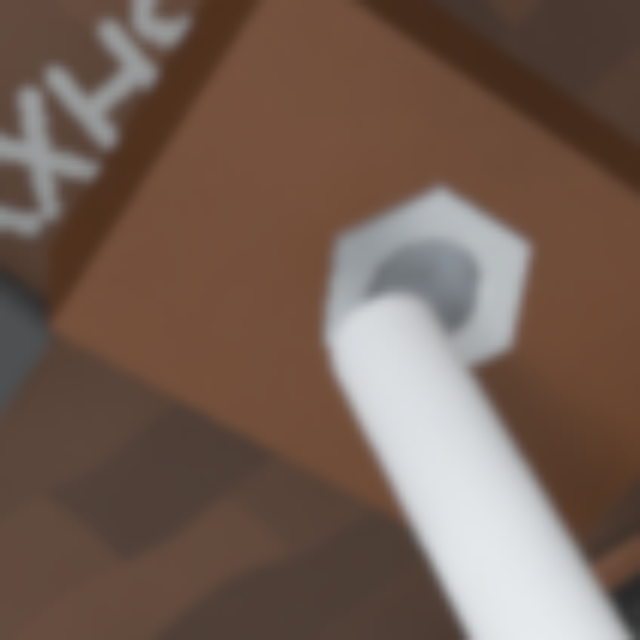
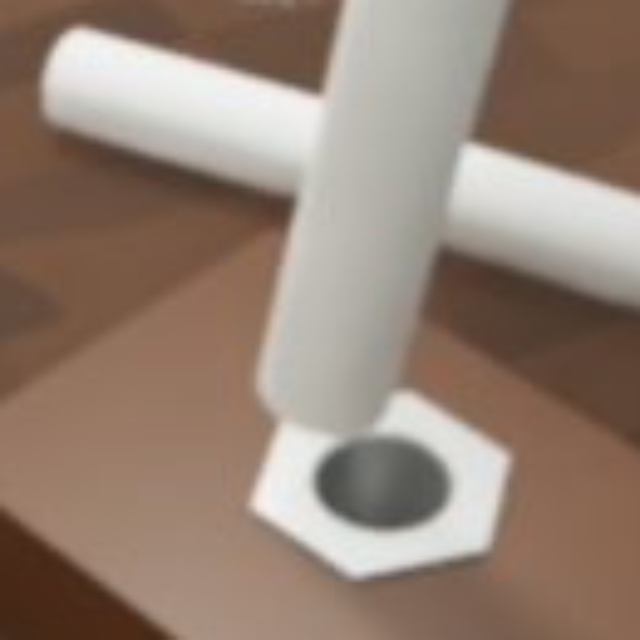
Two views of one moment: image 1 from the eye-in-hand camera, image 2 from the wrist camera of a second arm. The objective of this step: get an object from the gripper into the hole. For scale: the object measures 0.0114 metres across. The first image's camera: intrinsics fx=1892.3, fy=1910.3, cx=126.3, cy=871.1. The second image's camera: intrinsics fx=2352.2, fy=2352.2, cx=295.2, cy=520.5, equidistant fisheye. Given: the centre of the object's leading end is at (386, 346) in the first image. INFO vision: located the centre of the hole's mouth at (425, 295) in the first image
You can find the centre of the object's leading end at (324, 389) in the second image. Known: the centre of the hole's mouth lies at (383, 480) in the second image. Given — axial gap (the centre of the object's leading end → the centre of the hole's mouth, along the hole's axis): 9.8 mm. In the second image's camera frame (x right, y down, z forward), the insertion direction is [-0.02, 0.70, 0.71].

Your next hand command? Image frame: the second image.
Tilt the object's back end 9° to the left, pivoting on its tip. Shift the object 5.4 mm to the right and 0.5 mm nearer to the camera. Then push it straight in.
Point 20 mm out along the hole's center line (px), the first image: (454, 396)
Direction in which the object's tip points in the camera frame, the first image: [-0.19, -0.70, 0.69]
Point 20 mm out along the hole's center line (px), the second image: (395, 304)
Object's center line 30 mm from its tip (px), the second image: (398, 109)
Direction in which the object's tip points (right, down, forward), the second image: [-0.18, 0.67, 0.72]
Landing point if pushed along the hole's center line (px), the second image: (321, 472)
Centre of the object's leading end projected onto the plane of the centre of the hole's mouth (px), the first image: (374, 298)
